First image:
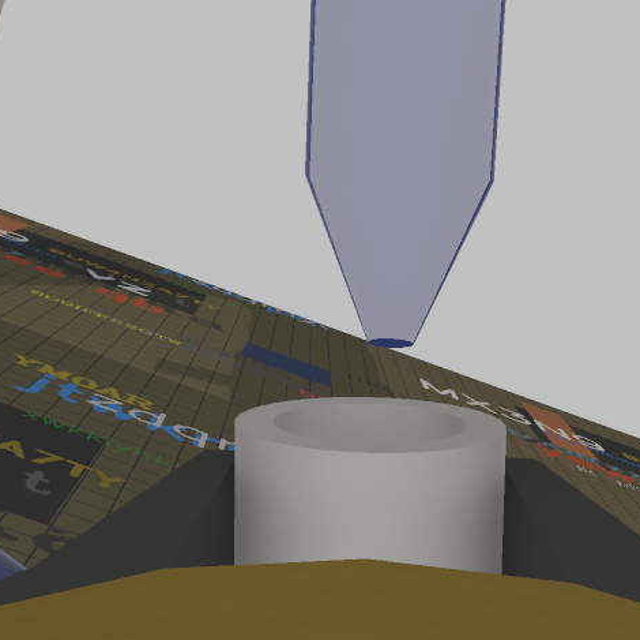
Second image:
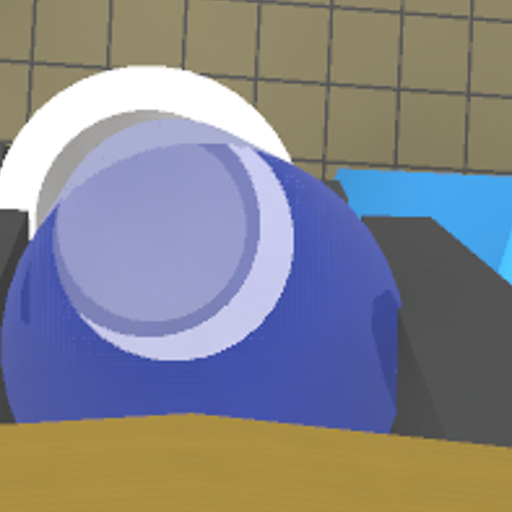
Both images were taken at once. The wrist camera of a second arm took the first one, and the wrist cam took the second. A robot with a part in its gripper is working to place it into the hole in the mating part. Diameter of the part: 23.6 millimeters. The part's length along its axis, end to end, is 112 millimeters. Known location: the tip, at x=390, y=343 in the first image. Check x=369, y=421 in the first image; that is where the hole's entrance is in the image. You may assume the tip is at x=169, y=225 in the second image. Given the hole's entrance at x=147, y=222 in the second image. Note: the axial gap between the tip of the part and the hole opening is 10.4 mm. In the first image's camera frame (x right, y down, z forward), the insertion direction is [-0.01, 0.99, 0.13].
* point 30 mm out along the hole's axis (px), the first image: x=373, y=189
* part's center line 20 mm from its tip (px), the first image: x=398, y=187
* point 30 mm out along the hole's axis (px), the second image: x=143, y=220
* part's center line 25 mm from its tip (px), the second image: x=174, y=242
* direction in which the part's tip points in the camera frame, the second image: [0.04, 0.05, 1.00]
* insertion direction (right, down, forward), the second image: [0.06, 0.12, 0.99]
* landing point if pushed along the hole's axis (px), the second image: x=169, y=226
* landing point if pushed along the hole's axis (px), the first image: x=388, y=422
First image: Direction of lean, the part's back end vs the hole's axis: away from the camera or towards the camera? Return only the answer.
towards
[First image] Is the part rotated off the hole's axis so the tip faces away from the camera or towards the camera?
away
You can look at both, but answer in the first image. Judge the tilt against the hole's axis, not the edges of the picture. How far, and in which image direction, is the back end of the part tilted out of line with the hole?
2° to the right
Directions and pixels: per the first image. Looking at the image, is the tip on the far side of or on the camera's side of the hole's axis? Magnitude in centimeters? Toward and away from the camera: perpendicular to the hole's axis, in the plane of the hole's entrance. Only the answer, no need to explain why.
0.01 cm to the camera's side
